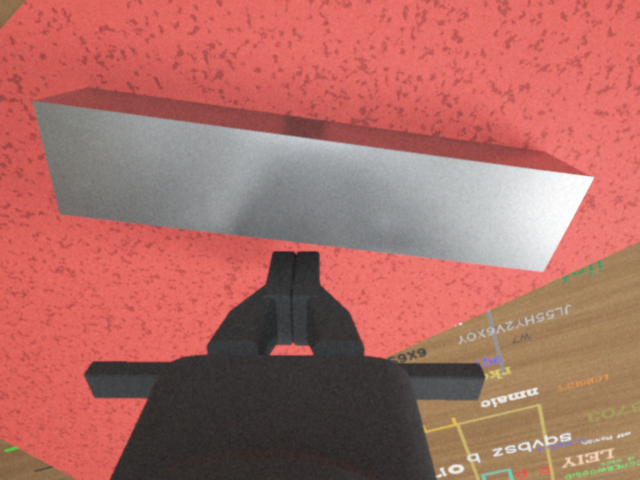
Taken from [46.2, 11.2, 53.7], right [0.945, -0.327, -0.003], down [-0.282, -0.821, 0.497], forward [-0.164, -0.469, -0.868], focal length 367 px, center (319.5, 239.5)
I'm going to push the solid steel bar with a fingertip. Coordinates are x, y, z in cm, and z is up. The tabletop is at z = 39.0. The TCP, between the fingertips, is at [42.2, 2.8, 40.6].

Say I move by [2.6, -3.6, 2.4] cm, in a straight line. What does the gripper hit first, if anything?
Nothing

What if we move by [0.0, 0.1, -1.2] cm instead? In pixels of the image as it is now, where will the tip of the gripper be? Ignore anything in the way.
[297, 256]
